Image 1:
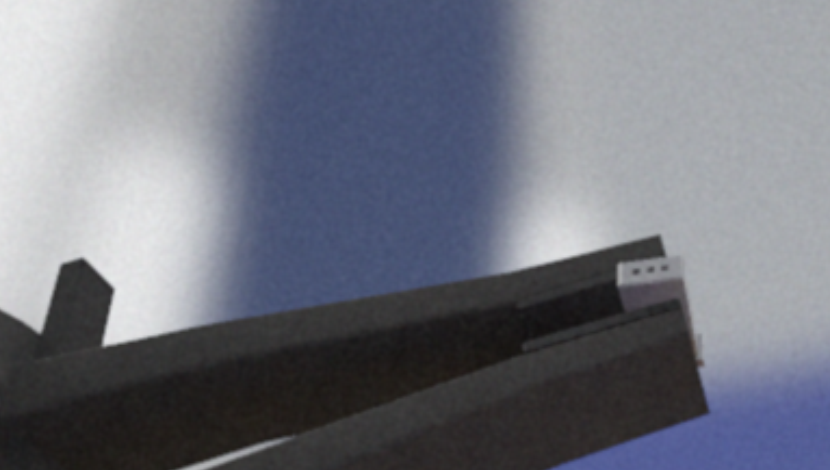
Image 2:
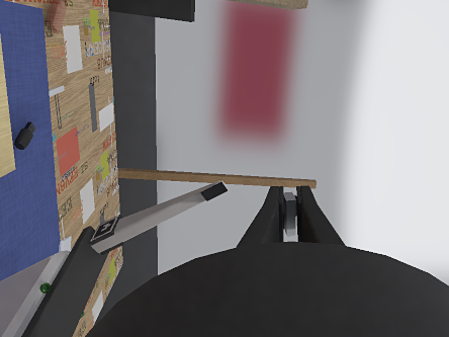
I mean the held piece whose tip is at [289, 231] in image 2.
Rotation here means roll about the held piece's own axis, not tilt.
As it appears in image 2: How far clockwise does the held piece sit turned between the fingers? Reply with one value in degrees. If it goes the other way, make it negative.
-10
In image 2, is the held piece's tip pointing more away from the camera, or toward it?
Away
